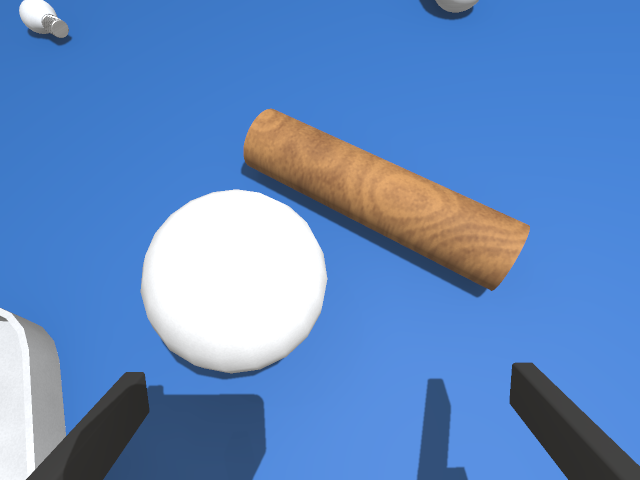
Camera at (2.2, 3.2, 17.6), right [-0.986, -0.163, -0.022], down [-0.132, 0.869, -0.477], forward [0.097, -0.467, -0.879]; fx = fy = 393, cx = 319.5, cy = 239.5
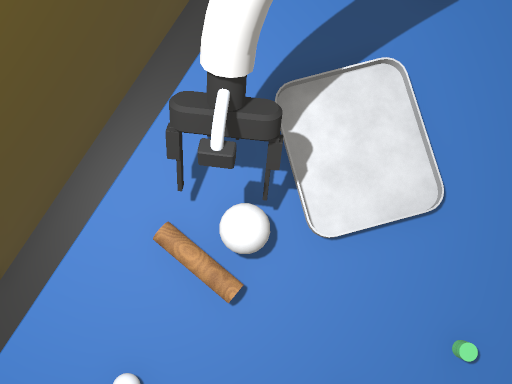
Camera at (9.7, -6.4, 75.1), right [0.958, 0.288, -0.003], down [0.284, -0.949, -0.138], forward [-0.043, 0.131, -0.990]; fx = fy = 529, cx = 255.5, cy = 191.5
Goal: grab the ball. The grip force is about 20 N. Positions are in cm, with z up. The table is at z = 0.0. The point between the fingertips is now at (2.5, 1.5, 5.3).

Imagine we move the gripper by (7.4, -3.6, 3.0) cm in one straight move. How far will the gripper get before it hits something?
All the way

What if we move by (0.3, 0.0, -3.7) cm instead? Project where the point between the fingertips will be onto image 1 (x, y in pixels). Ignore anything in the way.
(319, 400)

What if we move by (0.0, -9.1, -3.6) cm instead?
(357, 202)
